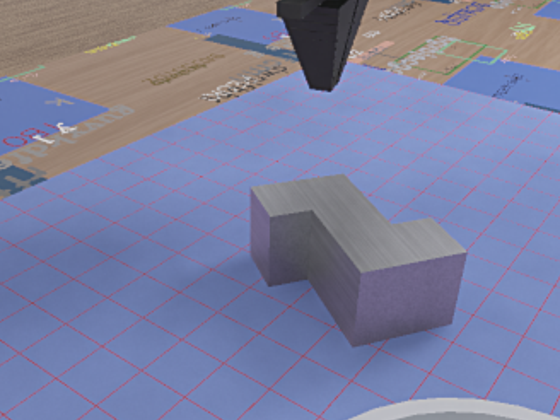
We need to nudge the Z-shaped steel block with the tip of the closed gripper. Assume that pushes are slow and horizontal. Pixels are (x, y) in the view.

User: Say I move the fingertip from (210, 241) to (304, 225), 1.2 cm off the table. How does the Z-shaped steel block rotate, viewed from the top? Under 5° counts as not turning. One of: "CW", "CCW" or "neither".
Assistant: CW
